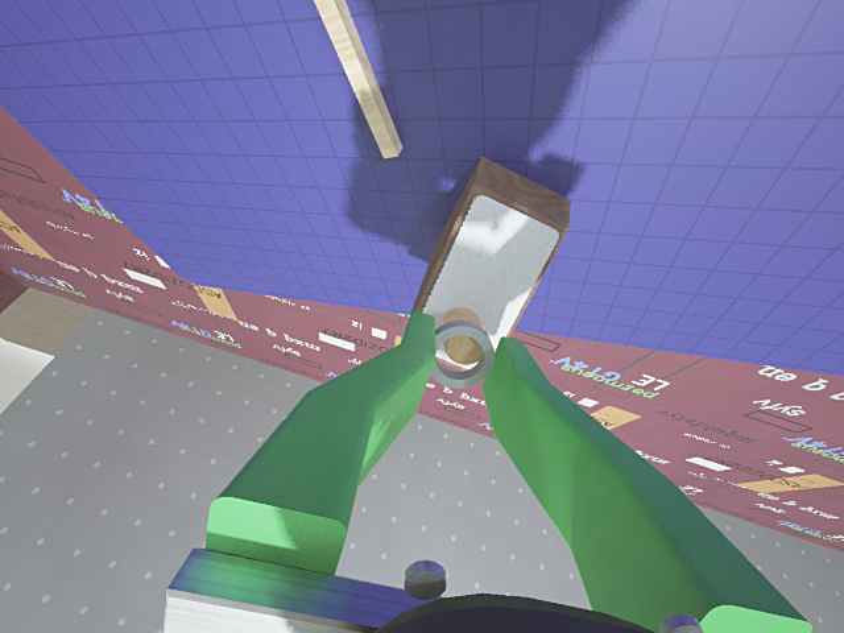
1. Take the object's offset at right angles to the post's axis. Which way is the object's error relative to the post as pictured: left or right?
Left

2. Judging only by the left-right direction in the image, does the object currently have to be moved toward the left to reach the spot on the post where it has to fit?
No

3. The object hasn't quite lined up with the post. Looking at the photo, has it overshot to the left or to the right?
It has overshot to the left.
